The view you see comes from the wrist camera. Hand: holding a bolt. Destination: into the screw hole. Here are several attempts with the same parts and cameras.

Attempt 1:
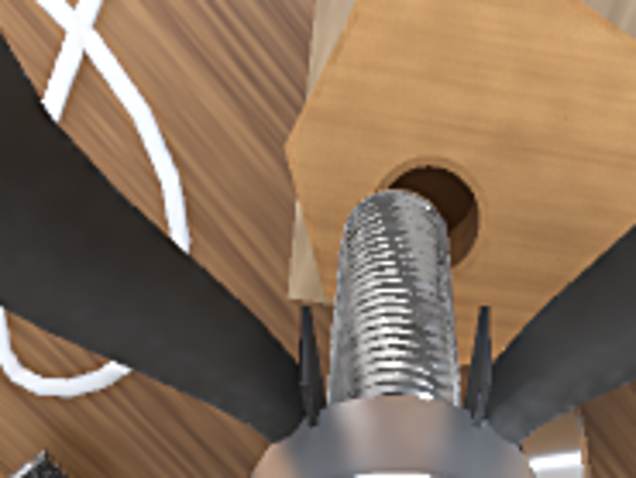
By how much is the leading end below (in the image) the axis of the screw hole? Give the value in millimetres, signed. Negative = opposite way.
-0.7
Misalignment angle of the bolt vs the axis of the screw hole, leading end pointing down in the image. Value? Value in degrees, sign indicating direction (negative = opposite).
-15
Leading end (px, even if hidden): (394, 241)

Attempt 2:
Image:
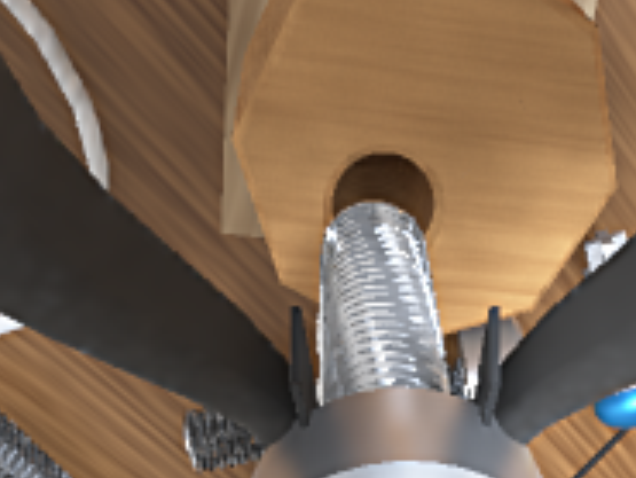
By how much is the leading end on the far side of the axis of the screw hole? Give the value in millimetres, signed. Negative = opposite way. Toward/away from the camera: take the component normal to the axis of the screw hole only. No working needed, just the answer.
-2.6
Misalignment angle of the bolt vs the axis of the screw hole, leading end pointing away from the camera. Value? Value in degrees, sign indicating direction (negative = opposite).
0
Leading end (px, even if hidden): (373, 252)

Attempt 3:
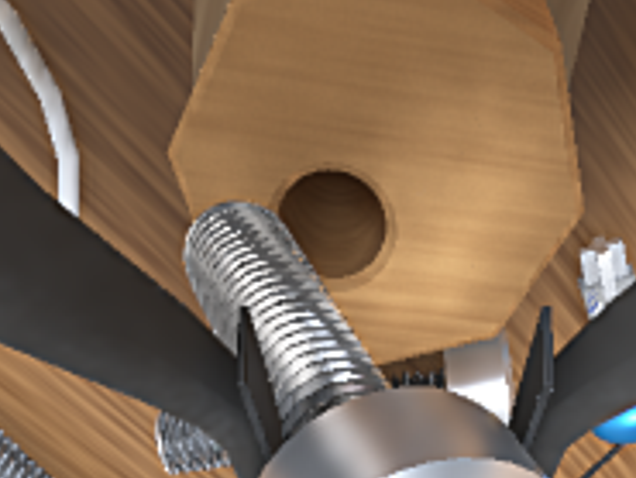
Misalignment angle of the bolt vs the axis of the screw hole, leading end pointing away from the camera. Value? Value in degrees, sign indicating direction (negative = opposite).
5
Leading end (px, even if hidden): (236, 252)

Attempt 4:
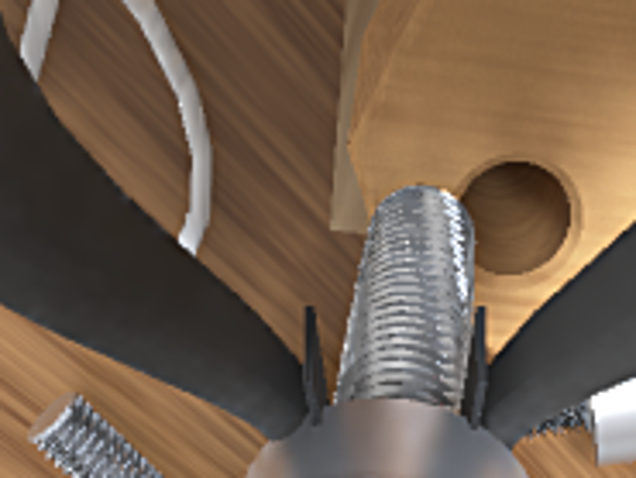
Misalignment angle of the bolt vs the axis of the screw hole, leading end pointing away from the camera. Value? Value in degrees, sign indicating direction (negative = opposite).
0
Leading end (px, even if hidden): (421, 236)
